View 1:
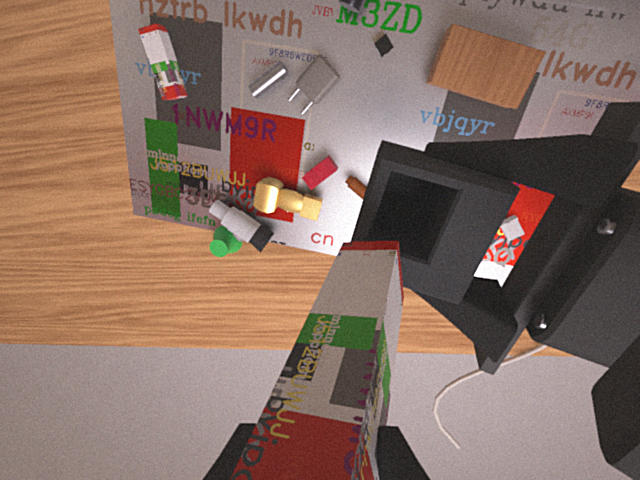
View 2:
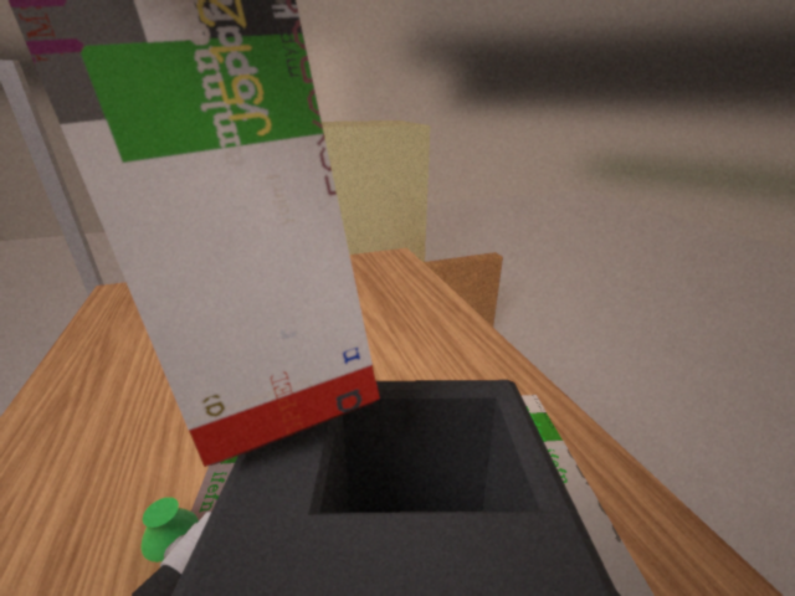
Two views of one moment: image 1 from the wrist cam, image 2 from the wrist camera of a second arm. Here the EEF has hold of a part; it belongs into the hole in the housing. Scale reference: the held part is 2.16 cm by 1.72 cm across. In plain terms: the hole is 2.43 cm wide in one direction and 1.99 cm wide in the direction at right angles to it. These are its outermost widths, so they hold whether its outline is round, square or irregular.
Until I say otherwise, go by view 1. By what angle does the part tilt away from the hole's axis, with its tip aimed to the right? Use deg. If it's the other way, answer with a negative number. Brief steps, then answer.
Tip at (374, 268)
50 mm back along its center line: (333, 415)
If it were straight, that would be at (356, 396)
The difference has a component of 24.8 px to the left
At about 5.26 px/mm, that's 24.8 / 5.26 = 4.7 mm
Its rear end leans asin(4.7 / 50) = 5° that way, so its tip points to the right
Answer: 5

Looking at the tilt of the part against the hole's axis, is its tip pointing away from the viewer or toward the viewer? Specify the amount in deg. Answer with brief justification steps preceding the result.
Tip at (374, 268)
50 mm back along its center line: (333, 415)
If it were straight, that would be at (356, 396)
The difference has a component of 25.8 px away from the viewer
At about 3.73 px/mm, that's 25.8 / 3.73 = 6.9 mm
Its rear end leans asin(6.9 / 50) = 8° that way, so its tip points toward the viewer
Answer: toward, 8°

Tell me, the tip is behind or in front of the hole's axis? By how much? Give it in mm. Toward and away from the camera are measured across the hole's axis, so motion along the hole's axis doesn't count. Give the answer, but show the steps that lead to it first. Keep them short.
View 1: tip at (374, 268), hole at (410, 218)
View 2: tip at (289, 401), hole at (423, 439)
Let g be the gap along the axis, d the offset away from view 1's camera, and s the offset to the right in view 1
s ≈ -10.2 mm
In view 1 it looks 14.7 mm out along the axis: 0.33 g + 0.93 d + 0.14 s = 14.7
In view 2 it looks 4.0 mm out along the axis: 0.73 g - 0.25 d - 0.63 s = 4.0
Solving: g = 2.3 mm, d = 16.5 mm
Answer: behind, 16.5 mm

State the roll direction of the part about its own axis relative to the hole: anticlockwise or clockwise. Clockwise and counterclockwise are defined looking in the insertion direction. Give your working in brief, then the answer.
Across its tip, its midline runs from (351, 268) to (398, 268)
Matched to the hole, that would run from (351, 260) to (397, 276)
So it's rolled about 23° anticlockwise
Answer: anticlockwise

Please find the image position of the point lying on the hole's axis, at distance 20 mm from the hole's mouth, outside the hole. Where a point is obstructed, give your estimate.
(412, 245)

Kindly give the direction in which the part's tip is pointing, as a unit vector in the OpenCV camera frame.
[0.30, -0.51, 0.81]

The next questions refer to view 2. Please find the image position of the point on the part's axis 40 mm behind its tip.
(194, 90)

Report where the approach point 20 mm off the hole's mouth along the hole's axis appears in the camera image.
(428, 301)

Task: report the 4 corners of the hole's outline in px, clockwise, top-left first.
(341, 394), (496, 392), (541, 504), (318, 507)

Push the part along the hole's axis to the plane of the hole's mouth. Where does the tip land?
(291, 414)

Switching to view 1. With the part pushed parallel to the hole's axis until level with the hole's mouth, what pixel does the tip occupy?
(374, 265)

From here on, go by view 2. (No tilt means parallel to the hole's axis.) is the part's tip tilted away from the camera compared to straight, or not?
no

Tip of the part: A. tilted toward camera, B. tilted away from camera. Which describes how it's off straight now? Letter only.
A

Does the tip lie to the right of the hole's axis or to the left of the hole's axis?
left

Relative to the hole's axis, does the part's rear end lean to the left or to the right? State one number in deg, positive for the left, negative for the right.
9
